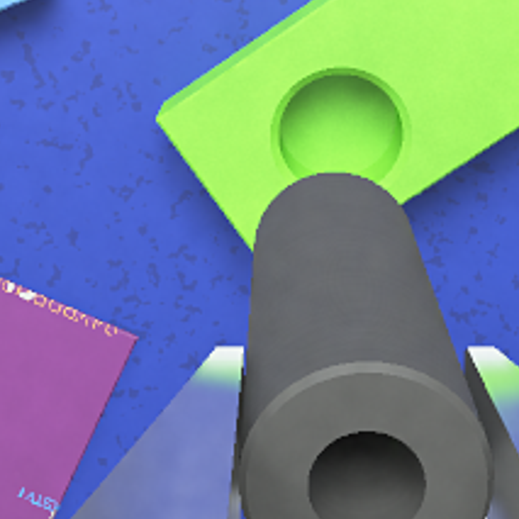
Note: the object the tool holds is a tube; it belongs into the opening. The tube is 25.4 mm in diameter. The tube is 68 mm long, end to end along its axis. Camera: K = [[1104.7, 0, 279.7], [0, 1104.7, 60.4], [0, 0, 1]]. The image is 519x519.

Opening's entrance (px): (341, 137)
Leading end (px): (333, 248)
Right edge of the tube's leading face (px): (413, 248)
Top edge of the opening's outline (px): (341, 75)
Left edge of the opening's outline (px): (278, 137)
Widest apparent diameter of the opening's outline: 126 px
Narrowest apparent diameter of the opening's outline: 121 px
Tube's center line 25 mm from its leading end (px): (342, 312)
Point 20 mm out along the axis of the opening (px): (345, 160)
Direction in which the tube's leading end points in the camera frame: [0.00, -0.18, 0.98]

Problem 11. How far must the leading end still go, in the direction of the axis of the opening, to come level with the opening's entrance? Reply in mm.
Unclear when looking along the axis: roughly 70 to 97 mm. A look from the side would help.
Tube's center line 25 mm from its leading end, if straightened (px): (342, 312)
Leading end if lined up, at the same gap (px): (369, 271)
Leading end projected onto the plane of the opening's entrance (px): (316, 122)

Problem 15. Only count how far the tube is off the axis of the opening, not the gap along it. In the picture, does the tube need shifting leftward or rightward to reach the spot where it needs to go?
It needs shifting rightward.

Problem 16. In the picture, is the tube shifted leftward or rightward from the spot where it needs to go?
It's shifted leftward.

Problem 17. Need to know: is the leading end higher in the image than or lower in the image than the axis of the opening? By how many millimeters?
3.7 mm higher

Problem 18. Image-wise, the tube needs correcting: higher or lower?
Lower
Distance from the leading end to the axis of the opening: 6.8 mm
